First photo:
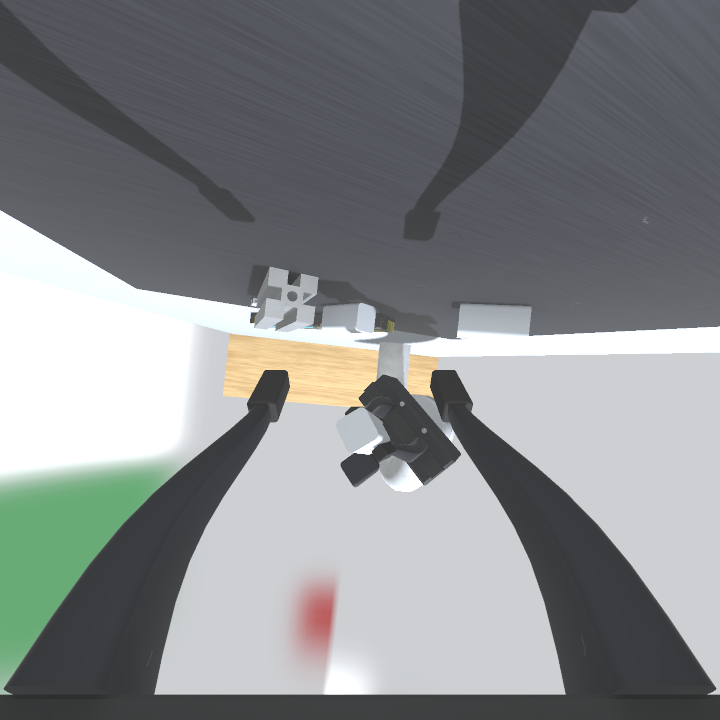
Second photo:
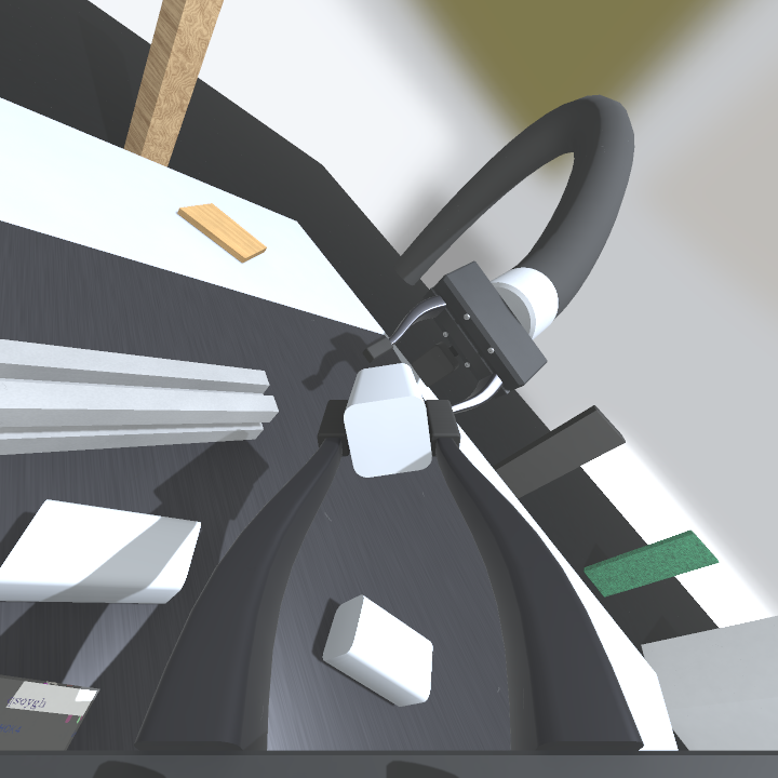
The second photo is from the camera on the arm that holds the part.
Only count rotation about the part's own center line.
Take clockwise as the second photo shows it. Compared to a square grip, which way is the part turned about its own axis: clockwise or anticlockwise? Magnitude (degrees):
9° anticlockwise
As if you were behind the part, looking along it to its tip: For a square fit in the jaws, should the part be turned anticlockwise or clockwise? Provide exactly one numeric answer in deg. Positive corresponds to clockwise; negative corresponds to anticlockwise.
+9
